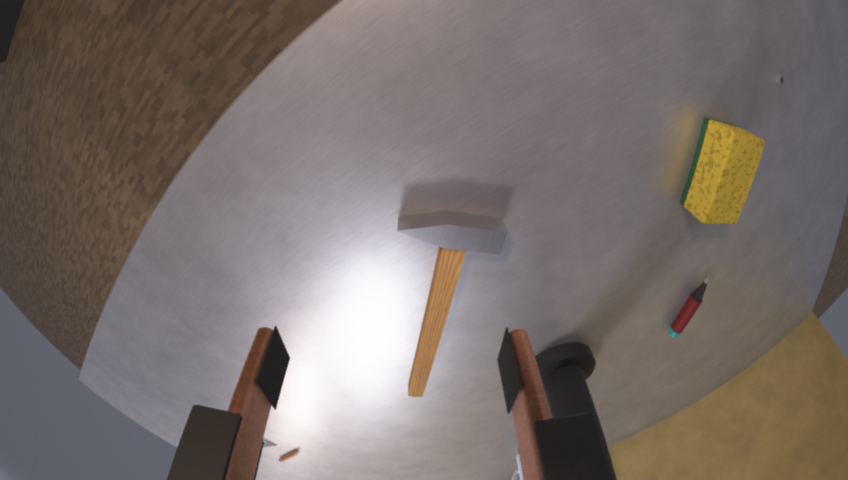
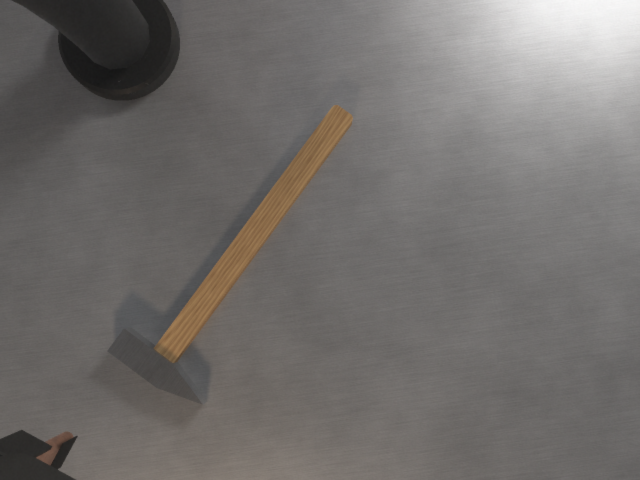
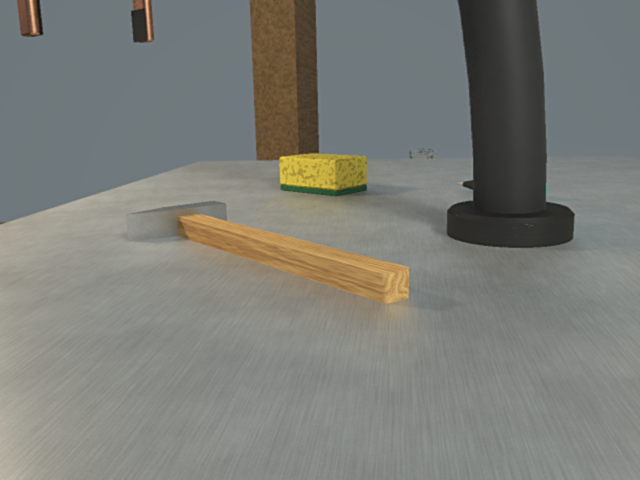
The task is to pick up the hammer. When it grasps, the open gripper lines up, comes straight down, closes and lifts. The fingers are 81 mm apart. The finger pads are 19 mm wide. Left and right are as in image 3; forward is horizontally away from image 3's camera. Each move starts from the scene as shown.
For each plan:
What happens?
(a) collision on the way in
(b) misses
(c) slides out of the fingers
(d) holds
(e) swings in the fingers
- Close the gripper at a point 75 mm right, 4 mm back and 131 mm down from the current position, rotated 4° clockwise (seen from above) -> c
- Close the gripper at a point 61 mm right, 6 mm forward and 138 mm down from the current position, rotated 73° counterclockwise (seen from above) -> a
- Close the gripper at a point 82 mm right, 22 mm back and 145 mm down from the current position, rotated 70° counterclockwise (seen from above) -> a
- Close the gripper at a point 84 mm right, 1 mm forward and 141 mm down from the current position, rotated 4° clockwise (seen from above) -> d
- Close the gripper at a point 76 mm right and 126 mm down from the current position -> b
